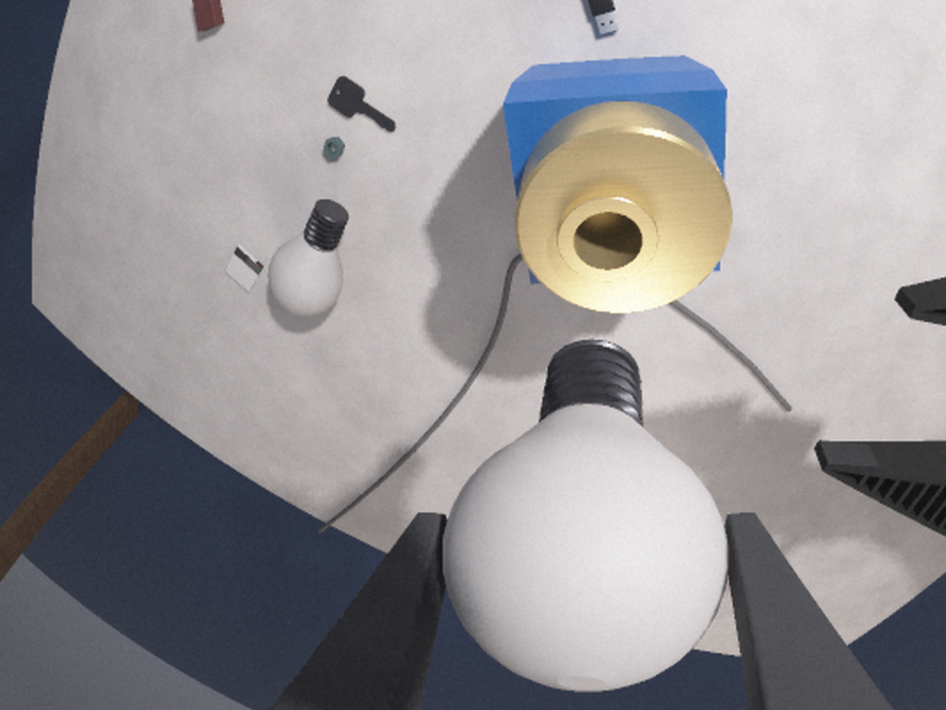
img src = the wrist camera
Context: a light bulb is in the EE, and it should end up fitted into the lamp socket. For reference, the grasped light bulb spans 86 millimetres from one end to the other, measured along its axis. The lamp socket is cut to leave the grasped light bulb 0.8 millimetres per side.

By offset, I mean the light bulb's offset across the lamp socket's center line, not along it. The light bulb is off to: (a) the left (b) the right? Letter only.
a
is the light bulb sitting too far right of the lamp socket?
no
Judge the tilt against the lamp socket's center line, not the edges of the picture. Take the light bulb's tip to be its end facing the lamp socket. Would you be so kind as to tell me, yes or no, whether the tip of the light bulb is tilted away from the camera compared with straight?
Yes
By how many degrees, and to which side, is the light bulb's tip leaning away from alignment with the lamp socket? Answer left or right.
2 degrees, right
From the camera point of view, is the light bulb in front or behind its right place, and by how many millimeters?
In front, 9.2 mm
